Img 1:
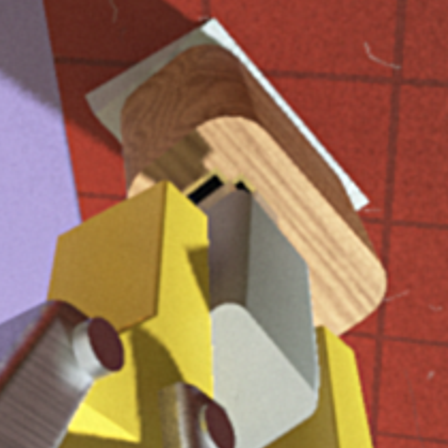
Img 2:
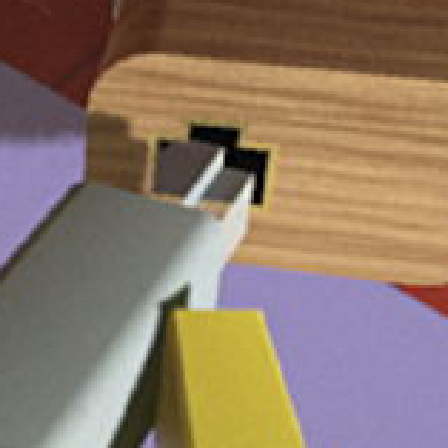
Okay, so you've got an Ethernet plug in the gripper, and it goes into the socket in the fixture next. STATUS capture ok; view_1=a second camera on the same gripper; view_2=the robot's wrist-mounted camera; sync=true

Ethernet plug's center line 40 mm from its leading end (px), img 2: (31, 410)
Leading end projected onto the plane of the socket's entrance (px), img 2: (201, 151)
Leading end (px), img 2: (195, 188)
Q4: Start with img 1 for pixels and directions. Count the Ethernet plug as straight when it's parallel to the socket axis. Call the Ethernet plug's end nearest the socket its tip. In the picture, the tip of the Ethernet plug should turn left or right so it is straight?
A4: left
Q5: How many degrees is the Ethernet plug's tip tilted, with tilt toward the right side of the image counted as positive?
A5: 6°
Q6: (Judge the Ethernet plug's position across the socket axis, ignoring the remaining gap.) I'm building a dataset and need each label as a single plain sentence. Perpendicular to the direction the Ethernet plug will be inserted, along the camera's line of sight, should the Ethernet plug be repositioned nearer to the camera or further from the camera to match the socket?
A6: It should be repositioned further from the camera.
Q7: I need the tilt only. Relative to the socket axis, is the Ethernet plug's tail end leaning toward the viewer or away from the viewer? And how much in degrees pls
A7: Toward, 13°
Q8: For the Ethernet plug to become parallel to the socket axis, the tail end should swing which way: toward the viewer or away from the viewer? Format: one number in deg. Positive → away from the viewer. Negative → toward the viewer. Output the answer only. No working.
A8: 13
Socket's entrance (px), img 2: (209, 172)
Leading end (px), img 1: (236, 224)
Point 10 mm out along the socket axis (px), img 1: (229, 246)
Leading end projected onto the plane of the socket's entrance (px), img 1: (230, 198)
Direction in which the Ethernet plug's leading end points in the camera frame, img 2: [0.46, -0.50, 0.74]
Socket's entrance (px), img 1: (221, 213)
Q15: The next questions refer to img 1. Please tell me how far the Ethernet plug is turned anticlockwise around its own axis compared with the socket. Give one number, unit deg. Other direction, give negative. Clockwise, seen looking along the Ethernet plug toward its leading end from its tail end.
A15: 0
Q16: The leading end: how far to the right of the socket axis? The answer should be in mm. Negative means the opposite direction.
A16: 2
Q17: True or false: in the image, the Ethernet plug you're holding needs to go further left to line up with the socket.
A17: True
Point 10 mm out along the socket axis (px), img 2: (201, 220)
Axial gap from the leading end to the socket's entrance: 8 mm
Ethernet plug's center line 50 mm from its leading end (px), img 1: (224, 375)
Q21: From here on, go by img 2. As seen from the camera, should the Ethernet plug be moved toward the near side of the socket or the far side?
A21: far
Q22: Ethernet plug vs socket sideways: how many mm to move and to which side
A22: 1 mm, right
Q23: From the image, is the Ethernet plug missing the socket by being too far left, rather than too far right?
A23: Yes
